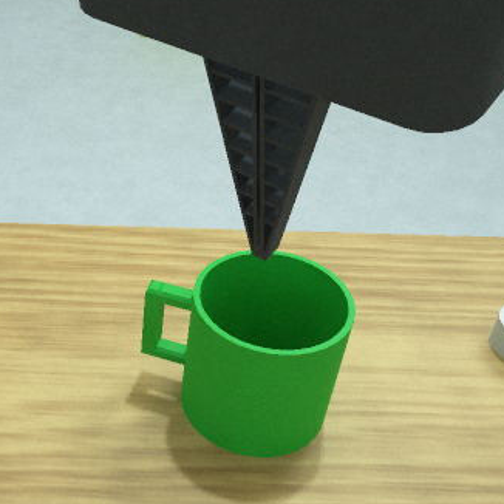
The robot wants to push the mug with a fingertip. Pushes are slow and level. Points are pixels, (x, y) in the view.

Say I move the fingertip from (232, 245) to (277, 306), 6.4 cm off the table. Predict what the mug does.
It slides, and turns clockwise by about 20° (seen from above).
